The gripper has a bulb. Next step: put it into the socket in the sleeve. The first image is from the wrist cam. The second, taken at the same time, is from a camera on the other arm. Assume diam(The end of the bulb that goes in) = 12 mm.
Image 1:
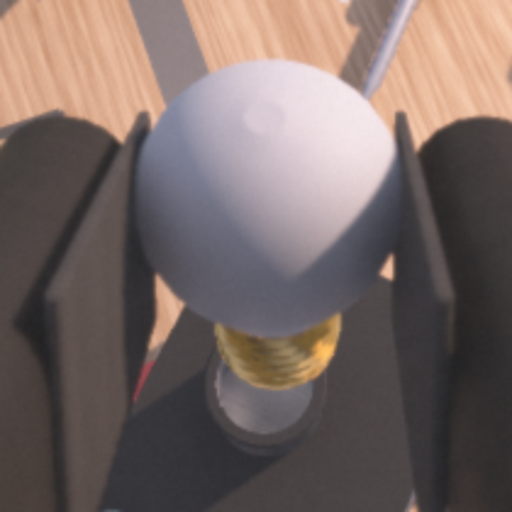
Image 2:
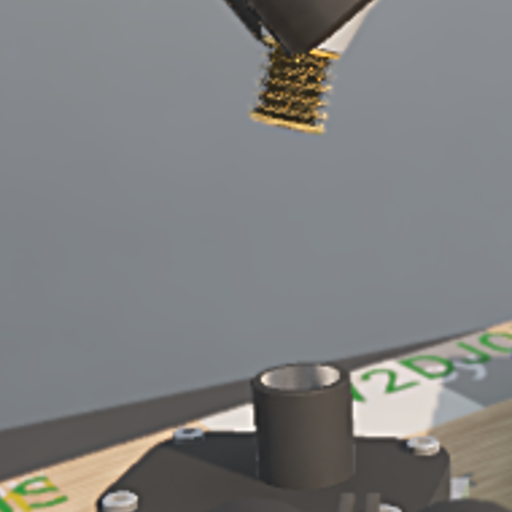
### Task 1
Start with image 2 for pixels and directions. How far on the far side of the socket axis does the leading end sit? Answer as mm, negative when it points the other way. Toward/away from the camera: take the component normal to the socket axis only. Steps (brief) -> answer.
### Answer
Leading end at (285,125), socket at (301,377)
Gap along the axis ≈ 39.9 mm
Pushed straight in, it lands at (302,381)
Its miss has a component of 4.6 px nearer to the camera
Scale that way ≈ 1.95 px/mm
Offset = 4.6 / 1.95 = 2.4 mm
Answer: -2.4
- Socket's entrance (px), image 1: (264,381)
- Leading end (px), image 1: (278,333)
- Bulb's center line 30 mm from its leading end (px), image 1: (267,162)
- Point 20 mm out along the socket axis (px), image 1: (260,360)
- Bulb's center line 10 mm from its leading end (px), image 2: (299,57)
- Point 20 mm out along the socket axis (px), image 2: (292,254)
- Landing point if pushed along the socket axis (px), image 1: (283,383)
